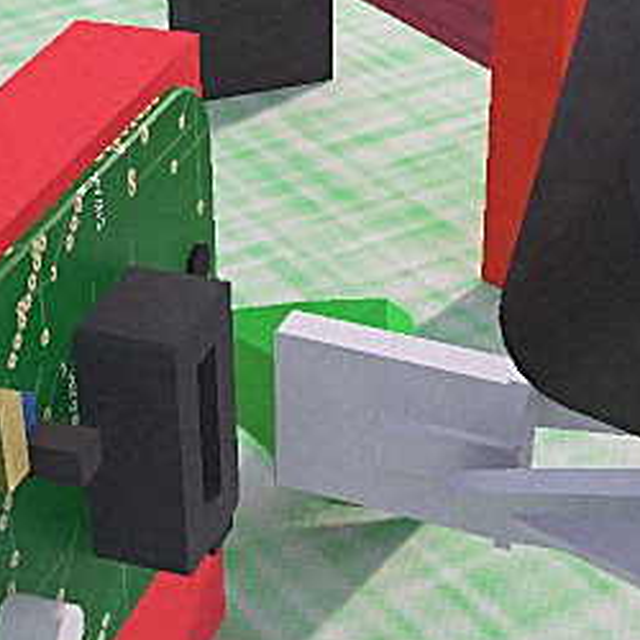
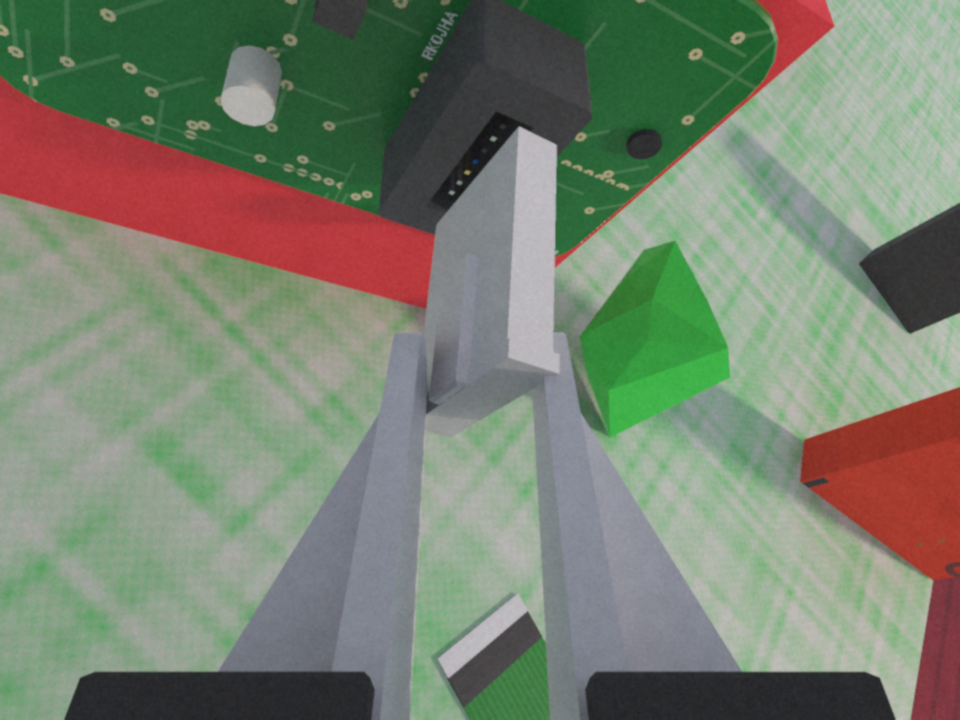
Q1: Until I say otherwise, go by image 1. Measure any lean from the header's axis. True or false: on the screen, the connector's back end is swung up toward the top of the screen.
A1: False

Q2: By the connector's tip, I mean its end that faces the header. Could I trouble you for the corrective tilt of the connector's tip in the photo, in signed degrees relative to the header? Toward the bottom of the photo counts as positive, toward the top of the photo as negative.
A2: +3°

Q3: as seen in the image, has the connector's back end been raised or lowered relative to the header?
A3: it's been lowered.

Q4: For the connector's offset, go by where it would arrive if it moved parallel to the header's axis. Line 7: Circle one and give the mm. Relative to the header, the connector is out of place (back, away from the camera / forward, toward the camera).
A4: Forward, toward the camera, 6.6 mm

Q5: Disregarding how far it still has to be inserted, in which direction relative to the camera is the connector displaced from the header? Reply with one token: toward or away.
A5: toward

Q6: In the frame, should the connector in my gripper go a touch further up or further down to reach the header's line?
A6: down

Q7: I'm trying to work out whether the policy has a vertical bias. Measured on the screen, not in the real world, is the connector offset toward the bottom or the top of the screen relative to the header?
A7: Top

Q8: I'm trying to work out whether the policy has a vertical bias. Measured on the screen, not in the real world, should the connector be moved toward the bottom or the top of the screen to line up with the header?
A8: Bottom

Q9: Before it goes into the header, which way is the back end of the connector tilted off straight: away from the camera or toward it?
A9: The back end is tilted 2° toward the camera.

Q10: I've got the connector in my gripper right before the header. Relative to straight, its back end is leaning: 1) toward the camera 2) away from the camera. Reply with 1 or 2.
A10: 1

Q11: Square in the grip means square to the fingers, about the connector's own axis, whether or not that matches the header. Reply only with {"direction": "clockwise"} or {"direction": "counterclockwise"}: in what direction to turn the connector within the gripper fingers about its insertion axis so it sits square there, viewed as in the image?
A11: {"direction": "counterclockwise"}
